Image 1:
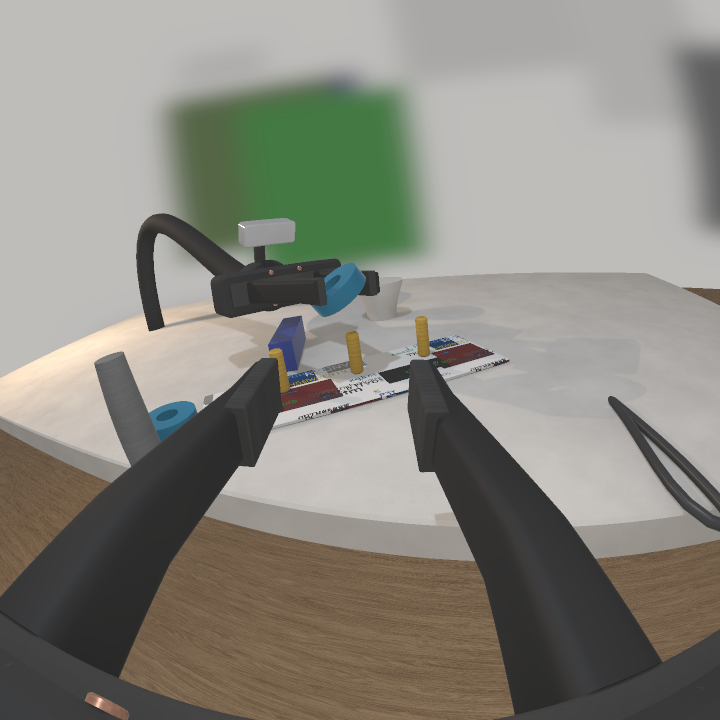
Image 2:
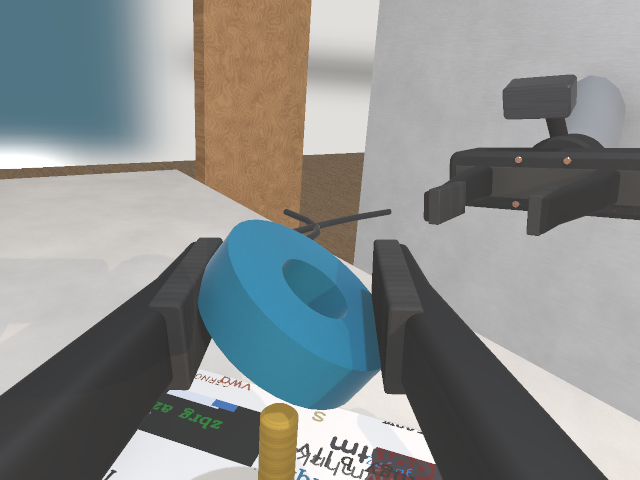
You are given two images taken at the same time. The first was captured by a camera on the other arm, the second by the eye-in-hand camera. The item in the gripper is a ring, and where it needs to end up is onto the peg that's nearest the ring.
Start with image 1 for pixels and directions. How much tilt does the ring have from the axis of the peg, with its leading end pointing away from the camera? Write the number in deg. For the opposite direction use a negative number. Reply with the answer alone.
14.0
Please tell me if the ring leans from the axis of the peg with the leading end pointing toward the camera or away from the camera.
away
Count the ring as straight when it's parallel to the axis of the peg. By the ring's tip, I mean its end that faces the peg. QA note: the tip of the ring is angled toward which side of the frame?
Right
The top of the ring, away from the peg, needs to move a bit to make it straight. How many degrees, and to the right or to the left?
30.4° to the right
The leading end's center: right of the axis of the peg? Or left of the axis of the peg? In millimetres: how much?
left, 3 mm
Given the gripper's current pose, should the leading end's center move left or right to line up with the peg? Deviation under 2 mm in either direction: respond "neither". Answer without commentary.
right
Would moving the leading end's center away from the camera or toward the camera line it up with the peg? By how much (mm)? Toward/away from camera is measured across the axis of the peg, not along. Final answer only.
toward, 5 mm
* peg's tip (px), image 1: (351, 332)
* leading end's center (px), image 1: (342, 295)
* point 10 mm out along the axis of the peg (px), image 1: (349, 321)
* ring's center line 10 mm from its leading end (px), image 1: (334, 287)
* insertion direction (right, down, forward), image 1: [0.14, 0.93, 0.35]
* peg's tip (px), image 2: (279, 412)
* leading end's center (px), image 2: (282, 325)
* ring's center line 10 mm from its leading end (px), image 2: (304, 300)
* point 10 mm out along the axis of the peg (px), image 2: (281, 383)
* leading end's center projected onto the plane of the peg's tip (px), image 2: (277, 425)
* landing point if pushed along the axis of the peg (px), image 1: (347, 331)
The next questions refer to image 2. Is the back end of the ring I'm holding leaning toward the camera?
Yes.
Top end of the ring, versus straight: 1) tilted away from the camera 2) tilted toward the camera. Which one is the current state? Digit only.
2
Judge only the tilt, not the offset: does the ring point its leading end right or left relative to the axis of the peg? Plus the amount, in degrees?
left, 32.2°
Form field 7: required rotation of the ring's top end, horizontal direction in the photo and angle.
Left, 32.2°
